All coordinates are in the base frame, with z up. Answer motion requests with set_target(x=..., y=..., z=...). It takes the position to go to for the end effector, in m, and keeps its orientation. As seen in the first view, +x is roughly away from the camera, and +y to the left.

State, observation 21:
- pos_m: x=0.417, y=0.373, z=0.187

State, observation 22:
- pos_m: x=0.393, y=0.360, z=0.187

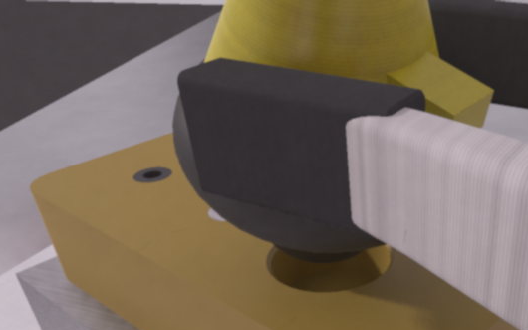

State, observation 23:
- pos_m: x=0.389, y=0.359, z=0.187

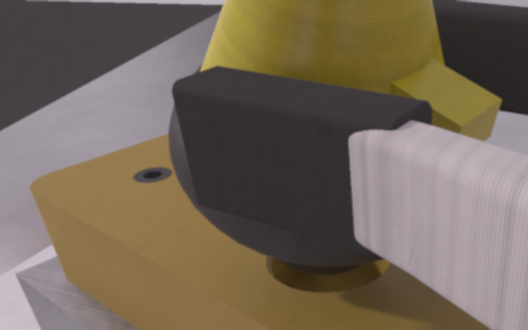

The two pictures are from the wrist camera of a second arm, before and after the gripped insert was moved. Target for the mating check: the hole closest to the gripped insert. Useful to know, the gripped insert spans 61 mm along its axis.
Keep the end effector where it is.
set_target(x=0.389, y=0.359, z=0.187)
